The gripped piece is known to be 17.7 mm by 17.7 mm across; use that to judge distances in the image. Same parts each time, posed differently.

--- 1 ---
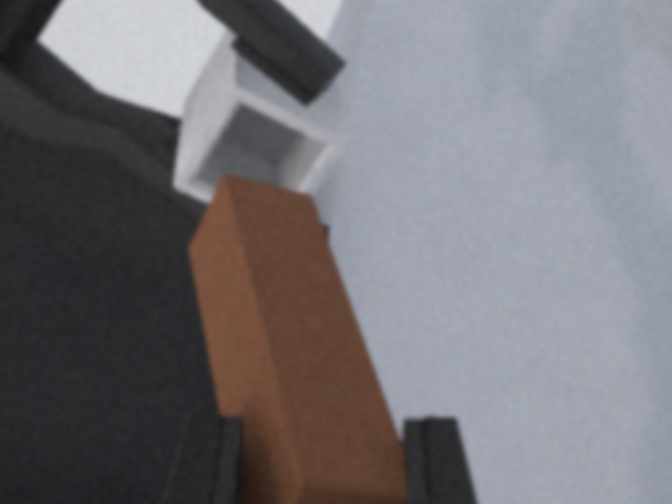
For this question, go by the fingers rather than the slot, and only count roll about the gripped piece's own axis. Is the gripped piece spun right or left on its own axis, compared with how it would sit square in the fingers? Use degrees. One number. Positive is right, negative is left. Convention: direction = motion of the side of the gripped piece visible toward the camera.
23
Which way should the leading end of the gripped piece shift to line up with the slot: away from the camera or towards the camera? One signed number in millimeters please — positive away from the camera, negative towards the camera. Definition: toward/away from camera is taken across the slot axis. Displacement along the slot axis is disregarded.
-3.8

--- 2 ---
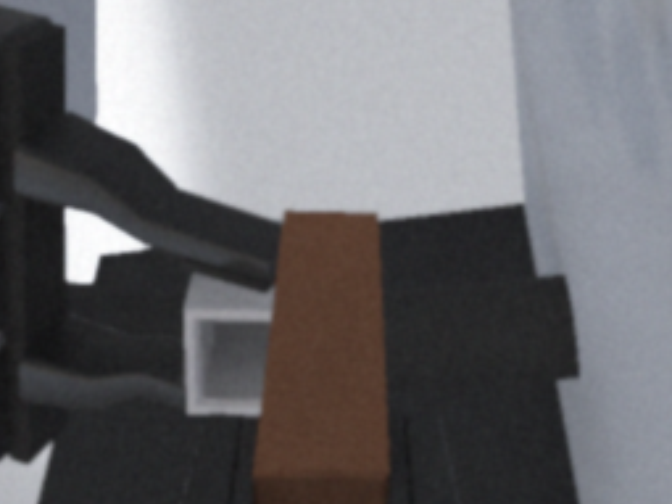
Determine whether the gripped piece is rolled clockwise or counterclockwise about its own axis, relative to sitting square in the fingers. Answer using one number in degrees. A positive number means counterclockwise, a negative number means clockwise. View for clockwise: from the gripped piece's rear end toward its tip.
0
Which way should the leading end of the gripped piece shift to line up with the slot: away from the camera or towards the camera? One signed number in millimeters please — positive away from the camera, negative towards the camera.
28.8

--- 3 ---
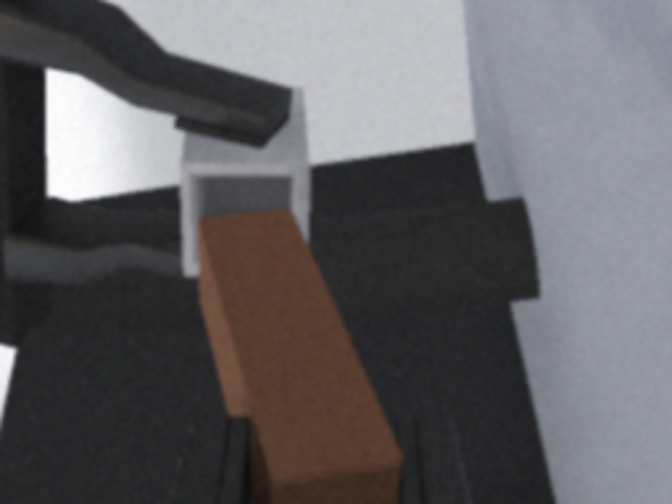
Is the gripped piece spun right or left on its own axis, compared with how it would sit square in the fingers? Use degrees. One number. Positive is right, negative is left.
0
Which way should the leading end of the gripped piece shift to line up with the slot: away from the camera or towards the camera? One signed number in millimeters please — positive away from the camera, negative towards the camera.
0.0

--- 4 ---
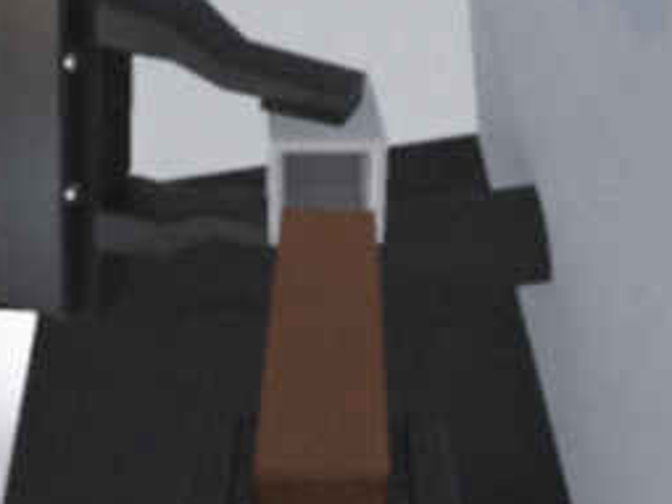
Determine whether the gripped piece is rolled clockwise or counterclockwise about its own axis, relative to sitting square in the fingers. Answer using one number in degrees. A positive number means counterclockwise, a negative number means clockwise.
0
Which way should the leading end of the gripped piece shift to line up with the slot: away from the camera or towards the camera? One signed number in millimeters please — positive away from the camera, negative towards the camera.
4.7

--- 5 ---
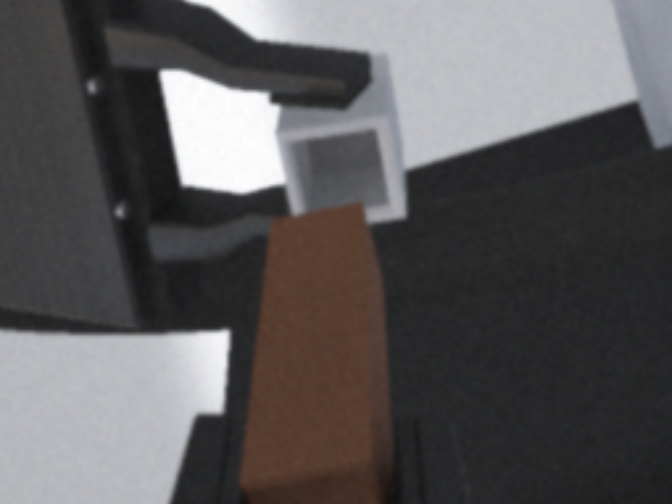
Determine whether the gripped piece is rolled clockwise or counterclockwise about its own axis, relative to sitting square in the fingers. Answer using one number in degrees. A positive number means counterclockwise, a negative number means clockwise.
14
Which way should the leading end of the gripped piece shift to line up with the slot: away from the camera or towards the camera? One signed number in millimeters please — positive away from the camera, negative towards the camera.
2.0

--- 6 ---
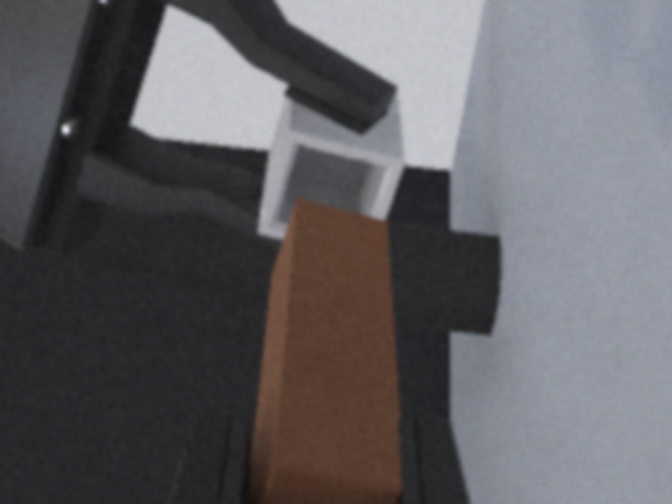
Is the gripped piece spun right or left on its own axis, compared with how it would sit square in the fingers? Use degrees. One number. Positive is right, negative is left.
15
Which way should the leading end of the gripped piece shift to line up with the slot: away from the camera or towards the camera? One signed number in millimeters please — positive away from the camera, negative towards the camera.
1.9

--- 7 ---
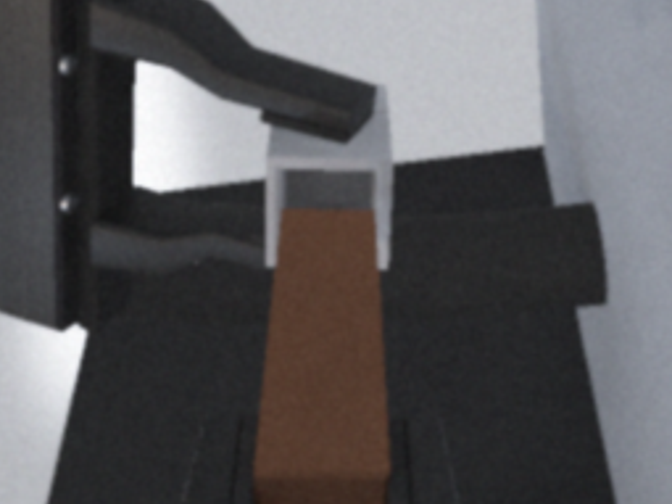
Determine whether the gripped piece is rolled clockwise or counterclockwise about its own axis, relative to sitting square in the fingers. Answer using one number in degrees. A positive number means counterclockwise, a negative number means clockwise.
0
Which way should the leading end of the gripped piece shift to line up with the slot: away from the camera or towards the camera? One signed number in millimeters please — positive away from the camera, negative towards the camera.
0.0

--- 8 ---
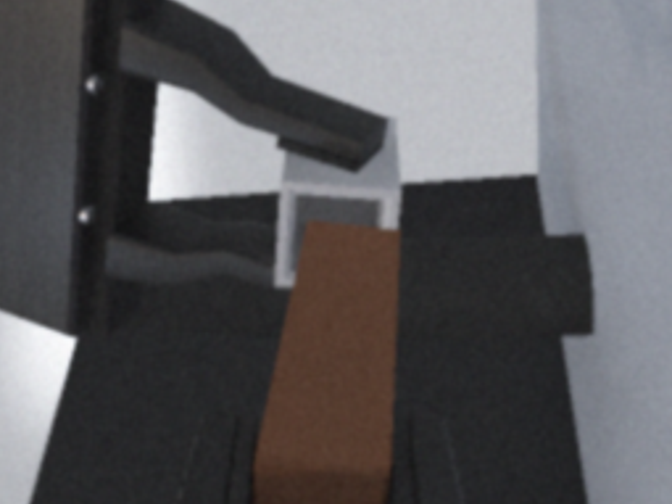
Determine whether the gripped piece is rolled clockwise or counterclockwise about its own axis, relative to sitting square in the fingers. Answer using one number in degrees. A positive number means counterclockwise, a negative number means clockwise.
-3
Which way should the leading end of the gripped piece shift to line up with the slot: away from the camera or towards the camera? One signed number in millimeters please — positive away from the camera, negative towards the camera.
6.7
